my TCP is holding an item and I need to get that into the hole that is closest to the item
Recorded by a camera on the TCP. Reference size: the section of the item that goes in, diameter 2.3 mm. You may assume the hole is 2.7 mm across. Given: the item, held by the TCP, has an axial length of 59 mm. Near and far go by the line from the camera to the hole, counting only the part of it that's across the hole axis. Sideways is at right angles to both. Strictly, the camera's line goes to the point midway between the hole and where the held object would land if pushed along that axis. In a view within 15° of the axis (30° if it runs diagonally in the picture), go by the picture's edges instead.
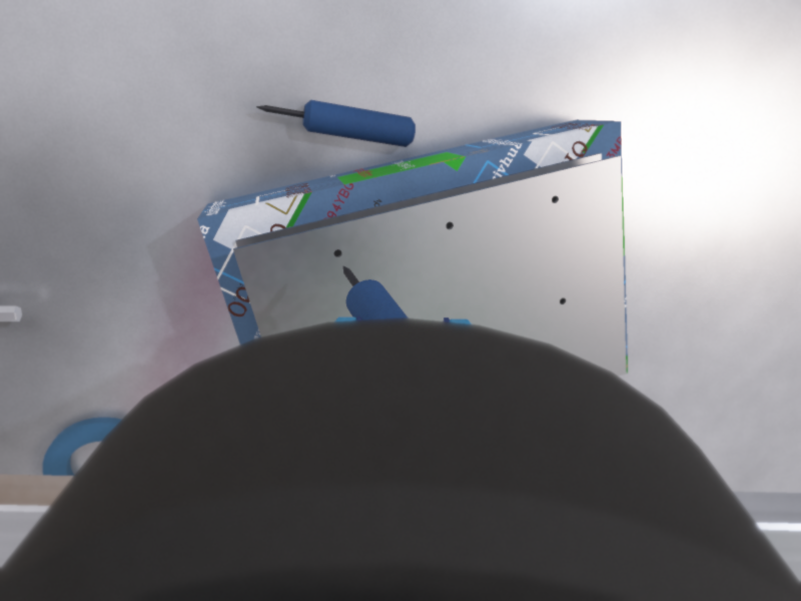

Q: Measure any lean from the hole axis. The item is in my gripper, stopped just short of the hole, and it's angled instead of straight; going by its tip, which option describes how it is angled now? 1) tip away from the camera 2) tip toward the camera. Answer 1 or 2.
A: 2

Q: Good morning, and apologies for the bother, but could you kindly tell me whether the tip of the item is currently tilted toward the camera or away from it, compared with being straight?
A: Toward

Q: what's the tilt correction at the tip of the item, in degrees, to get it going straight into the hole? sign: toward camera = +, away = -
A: -15.3°

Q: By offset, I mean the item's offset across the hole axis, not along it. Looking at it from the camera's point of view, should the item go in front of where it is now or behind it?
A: behind

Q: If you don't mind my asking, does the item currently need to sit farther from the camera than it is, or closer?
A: farther

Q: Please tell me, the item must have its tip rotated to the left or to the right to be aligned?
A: To the right.
